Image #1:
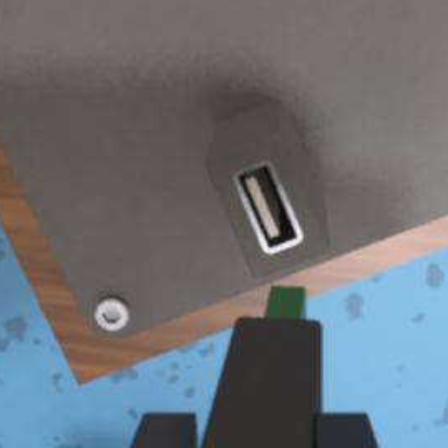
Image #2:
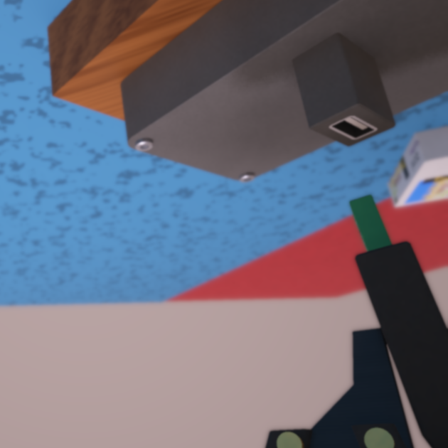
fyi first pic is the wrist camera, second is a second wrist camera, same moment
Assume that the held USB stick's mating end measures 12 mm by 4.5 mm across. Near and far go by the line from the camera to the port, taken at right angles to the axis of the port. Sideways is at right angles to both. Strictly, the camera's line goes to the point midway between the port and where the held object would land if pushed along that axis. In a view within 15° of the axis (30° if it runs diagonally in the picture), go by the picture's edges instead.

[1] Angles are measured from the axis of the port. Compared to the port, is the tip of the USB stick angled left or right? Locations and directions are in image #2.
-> Left.
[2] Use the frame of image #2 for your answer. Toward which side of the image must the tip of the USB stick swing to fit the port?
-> Right
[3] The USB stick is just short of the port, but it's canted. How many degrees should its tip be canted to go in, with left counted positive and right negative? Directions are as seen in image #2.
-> -5°
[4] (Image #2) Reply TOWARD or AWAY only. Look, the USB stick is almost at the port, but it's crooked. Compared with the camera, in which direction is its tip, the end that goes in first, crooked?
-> AWAY
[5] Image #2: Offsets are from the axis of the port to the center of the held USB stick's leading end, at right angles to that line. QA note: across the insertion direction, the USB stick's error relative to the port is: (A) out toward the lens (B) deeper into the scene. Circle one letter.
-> A
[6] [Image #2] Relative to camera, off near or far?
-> Near
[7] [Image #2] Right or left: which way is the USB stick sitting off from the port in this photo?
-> left
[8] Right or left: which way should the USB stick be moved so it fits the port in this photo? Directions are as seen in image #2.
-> right
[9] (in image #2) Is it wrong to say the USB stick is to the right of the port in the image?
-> Yes
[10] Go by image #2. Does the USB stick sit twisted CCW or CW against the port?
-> It sits twisted 22° CW.
